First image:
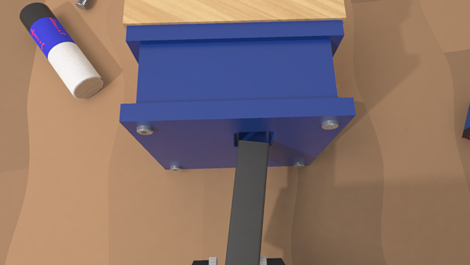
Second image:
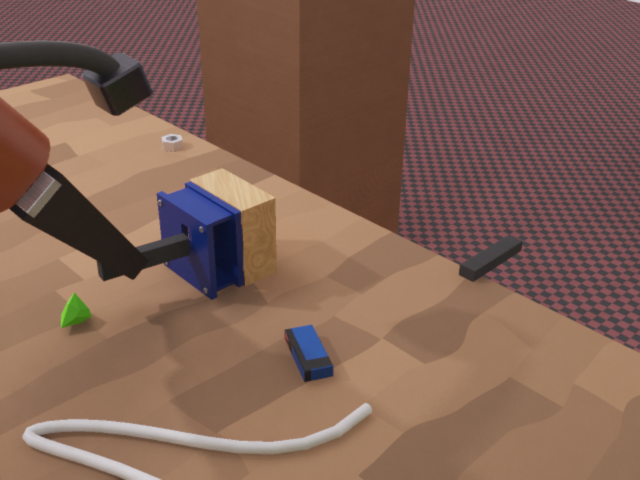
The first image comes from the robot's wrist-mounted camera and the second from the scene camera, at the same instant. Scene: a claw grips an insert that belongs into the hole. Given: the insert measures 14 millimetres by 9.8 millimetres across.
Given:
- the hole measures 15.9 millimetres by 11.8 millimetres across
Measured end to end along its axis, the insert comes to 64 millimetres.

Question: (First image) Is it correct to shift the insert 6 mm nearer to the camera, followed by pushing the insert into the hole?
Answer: No. Swing the insert's rear end 8° to the right, pivoting on its tip. Then make that move, and slide it straight in.

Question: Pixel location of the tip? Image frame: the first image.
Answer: [253, 147]

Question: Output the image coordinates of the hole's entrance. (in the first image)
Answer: [253, 139]

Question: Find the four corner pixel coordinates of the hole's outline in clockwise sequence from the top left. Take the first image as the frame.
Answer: [235, 132], [274, 131], [269, 146], [235, 147]

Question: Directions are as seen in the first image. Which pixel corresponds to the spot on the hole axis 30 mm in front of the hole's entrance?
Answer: [258, 238]

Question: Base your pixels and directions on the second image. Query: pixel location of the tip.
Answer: [186, 244]

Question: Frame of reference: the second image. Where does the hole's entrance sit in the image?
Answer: [186, 236]

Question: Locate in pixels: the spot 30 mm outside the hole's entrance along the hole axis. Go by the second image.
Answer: [150, 250]

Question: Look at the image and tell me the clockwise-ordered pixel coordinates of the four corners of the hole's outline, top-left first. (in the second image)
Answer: [181, 223], [190, 229], [192, 249], [182, 242]

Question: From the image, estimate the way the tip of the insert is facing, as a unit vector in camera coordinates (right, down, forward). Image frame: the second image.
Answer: [0.82, -0.27, 0.50]

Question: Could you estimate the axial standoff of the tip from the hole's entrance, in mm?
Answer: 1

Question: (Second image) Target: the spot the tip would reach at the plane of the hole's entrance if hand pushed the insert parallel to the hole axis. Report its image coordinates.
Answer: [187, 243]

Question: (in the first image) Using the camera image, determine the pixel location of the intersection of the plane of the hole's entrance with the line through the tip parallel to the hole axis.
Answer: [253, 145]
